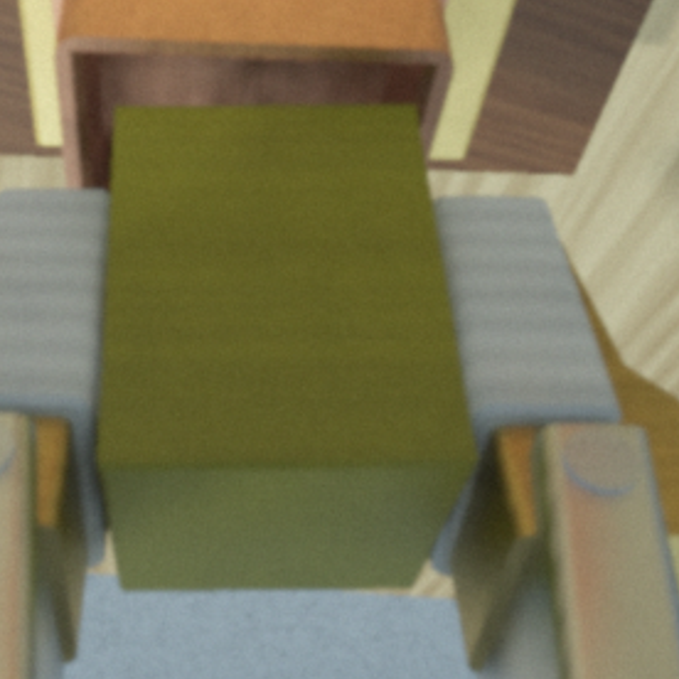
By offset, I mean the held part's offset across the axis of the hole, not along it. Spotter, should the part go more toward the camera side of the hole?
Yes
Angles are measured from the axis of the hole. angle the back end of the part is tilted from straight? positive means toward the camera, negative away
-3°
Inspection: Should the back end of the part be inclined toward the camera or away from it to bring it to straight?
The back end should be inclined 3° toward the camera.
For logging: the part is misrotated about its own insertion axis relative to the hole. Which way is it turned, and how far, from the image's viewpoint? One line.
counterclockwise 2 degrees
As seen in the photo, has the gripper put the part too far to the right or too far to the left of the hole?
It has put it too far to the right.
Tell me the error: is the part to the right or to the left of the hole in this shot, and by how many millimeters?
To the right, 1 millimeter
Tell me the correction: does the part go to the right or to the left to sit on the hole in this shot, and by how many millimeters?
To the left, 1 millimeter
